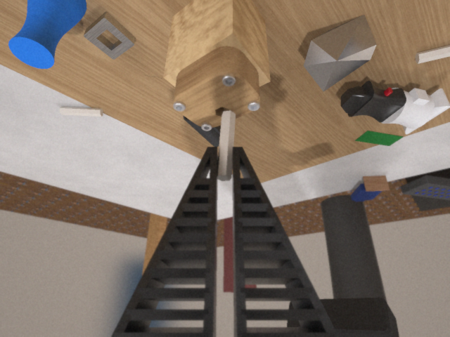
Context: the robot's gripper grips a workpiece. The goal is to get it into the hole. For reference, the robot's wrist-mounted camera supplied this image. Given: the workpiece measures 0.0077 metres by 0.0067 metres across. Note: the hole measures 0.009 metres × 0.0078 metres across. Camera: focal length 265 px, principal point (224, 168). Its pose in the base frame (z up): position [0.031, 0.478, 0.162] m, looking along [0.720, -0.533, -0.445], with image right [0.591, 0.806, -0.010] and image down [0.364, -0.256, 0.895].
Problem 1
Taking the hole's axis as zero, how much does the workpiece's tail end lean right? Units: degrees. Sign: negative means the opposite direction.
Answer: -3

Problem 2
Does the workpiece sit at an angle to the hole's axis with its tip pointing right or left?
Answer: right

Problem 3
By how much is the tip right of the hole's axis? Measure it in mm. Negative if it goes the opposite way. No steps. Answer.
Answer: 3

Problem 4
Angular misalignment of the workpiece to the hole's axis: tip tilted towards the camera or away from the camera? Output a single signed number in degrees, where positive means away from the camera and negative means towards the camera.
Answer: -1

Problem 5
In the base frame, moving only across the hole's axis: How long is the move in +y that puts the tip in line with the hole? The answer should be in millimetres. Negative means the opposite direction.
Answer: -4

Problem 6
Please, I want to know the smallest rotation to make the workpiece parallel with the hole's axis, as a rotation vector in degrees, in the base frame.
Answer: [-3, 1, 0]

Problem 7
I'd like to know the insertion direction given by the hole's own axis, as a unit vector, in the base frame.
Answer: [0.00, 0.00, -1.00]

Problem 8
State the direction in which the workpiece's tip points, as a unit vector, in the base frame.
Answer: [0.02, 0.06, -1.00]

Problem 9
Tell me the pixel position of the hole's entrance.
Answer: (222, 112)

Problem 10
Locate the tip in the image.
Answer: (228, 114)

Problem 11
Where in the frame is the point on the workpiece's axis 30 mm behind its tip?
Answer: (224, 165)

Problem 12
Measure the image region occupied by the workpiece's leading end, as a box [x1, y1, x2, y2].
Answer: [221, 110, 235, 118]

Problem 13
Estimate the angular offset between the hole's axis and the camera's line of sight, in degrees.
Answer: 52°

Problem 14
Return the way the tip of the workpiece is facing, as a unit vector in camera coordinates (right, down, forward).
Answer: [0.07, -0.90, 0.42]

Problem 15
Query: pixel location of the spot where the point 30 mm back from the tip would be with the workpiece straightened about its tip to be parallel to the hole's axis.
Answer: (228, 164)

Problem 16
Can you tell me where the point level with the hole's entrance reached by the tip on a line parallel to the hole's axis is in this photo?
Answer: (228, 110)
